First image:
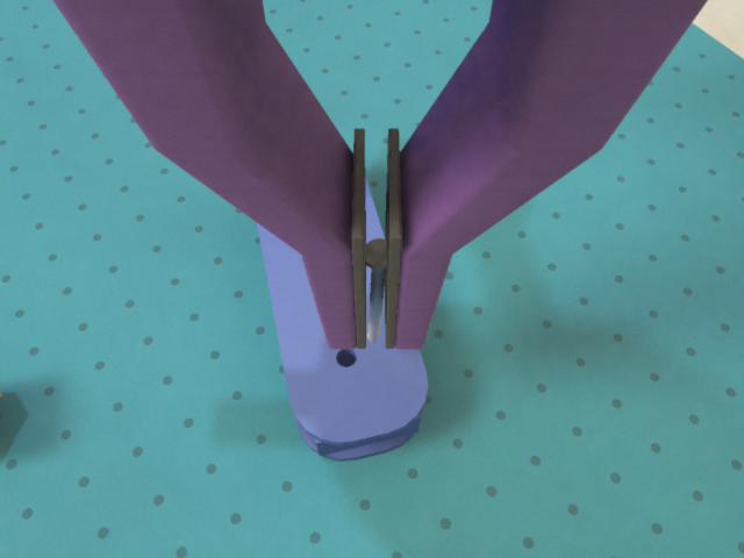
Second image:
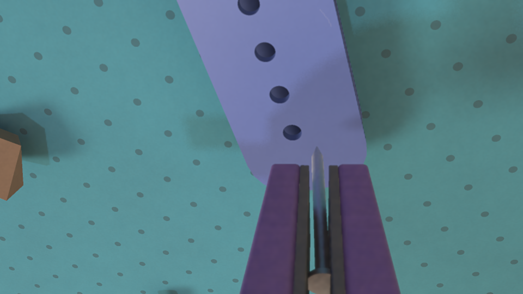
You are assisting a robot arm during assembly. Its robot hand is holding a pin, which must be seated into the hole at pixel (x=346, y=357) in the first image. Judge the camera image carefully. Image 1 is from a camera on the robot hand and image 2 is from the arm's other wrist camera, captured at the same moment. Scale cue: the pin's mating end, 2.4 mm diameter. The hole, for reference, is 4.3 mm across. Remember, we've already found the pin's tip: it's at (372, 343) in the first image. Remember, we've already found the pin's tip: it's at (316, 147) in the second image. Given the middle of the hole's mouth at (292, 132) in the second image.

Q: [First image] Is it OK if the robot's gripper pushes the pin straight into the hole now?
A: No. Move the pin 5.6 mm left. Then slide it straight in.
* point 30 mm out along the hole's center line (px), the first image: (340, 284)
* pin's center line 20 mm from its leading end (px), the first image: (376, 297)
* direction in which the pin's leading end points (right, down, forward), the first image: [-0.03, 0.50, 0.87]
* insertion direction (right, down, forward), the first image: [0.00, 0.52, 0.85]
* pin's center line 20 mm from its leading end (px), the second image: (320, 214)
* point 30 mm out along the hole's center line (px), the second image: (283, 229)
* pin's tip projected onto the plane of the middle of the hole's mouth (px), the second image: (316, 131)
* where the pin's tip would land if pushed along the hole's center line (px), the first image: (372, 356)
